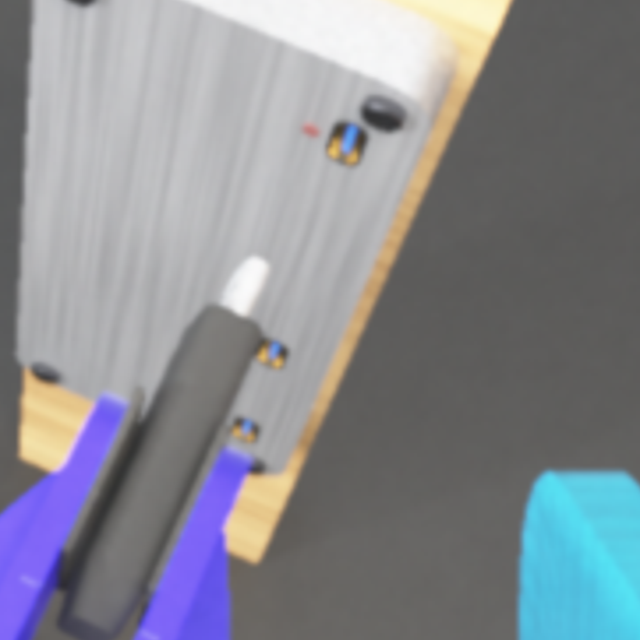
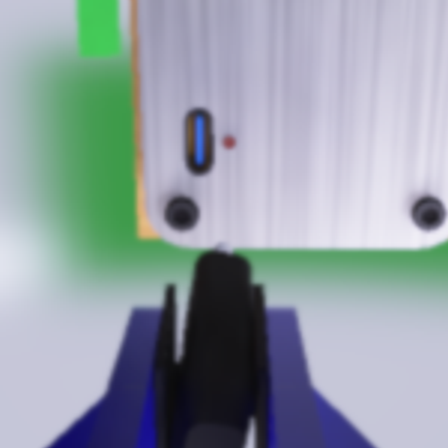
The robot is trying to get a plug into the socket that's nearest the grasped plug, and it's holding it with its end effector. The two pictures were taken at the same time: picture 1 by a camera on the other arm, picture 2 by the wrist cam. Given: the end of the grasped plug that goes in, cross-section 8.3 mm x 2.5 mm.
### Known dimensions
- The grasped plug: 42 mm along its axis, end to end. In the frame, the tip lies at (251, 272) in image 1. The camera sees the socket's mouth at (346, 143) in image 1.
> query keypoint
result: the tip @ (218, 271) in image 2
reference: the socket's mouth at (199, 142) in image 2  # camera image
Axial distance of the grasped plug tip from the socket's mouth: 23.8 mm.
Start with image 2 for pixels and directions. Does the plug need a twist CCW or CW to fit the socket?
It needs an 11° twist CCW.

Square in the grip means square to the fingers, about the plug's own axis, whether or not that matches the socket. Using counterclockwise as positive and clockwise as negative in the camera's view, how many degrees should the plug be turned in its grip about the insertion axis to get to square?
+11°

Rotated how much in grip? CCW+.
-11°

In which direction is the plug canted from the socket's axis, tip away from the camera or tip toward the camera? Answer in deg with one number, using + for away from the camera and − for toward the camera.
0

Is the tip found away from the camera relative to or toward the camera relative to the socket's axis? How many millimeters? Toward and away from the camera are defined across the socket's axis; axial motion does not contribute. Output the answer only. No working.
Away, 9.5 mm

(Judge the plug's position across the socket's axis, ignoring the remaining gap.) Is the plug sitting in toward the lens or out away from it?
out
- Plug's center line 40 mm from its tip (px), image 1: (92, 616)
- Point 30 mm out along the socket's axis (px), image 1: (245, 368)
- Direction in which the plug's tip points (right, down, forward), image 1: [0.41, -0.81, 0.42]
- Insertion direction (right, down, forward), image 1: [0.41, -0.81, 0.42]
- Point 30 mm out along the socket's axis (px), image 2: (189, 214)
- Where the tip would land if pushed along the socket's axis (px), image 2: (221, 207)
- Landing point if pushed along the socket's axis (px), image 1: (334, 92)

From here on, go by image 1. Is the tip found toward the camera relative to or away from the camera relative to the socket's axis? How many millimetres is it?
Toward, 9.7 mm

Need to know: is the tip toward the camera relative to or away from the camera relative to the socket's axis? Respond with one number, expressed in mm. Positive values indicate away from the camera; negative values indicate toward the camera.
-9.7
